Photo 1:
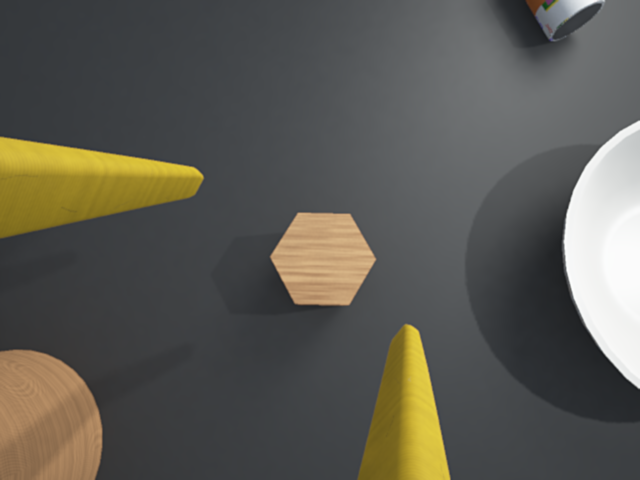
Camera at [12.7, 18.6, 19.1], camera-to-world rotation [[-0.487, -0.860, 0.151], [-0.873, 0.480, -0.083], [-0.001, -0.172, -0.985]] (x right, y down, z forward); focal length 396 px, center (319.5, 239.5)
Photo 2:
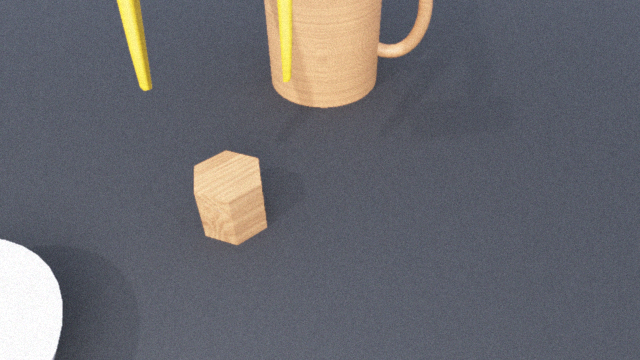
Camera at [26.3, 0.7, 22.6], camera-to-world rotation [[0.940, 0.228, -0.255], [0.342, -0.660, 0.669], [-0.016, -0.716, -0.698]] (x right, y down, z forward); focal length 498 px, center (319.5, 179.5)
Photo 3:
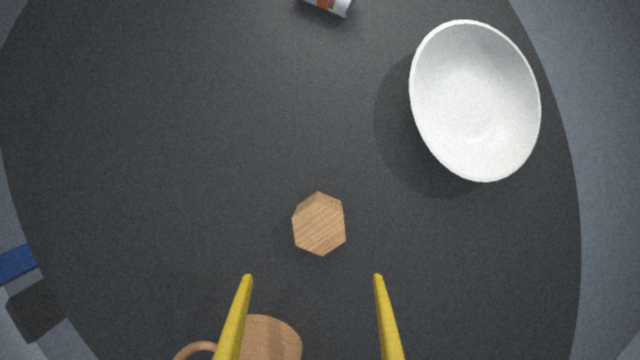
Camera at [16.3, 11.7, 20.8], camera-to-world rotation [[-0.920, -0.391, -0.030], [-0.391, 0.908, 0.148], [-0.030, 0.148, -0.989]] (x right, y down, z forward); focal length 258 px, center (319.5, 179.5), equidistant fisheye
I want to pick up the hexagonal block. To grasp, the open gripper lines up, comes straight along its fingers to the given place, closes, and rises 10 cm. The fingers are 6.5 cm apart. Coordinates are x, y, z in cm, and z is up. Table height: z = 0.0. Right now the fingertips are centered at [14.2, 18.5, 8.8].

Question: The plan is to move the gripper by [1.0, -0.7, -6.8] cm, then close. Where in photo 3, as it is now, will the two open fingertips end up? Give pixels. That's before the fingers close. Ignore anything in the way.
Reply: [267, 221] and [351, 220]

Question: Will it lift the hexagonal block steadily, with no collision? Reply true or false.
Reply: true
